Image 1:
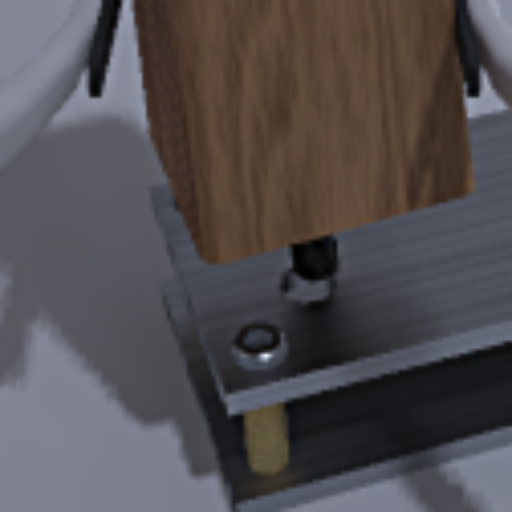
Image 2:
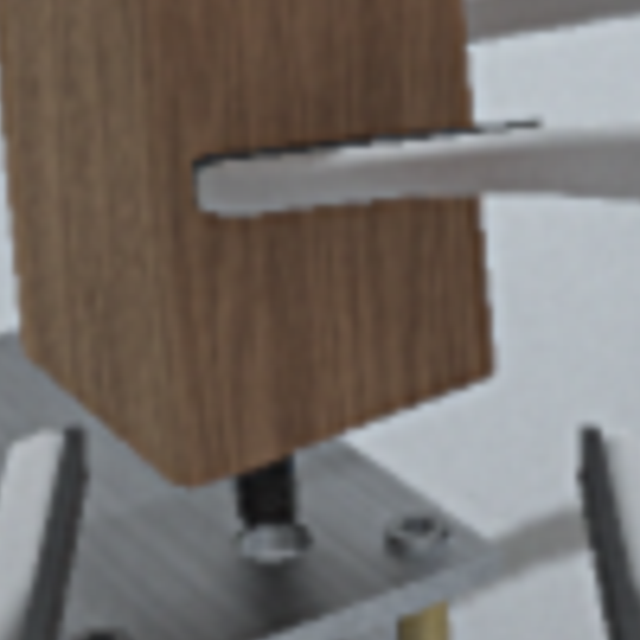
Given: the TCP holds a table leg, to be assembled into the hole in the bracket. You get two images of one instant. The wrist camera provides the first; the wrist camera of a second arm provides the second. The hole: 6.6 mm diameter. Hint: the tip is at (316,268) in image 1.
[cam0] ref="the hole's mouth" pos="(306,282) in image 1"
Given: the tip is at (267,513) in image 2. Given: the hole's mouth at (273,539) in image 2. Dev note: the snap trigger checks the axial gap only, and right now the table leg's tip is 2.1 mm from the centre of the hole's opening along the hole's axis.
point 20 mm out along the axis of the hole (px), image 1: (298,146)
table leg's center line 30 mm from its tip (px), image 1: (290,56)
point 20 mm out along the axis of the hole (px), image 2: (255,343)
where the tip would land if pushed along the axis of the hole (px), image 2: (269,532)
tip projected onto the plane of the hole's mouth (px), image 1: (317,281)
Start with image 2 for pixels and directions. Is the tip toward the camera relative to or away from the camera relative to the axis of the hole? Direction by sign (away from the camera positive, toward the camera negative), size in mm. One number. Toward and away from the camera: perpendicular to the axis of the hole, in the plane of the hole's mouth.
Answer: 1
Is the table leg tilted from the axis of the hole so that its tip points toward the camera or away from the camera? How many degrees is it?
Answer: away, 3°
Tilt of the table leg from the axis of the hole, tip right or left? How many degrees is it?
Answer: 0°
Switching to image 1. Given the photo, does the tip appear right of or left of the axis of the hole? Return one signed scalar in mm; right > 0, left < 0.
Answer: 1
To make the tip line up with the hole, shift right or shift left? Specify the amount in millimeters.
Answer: left, 1 mm
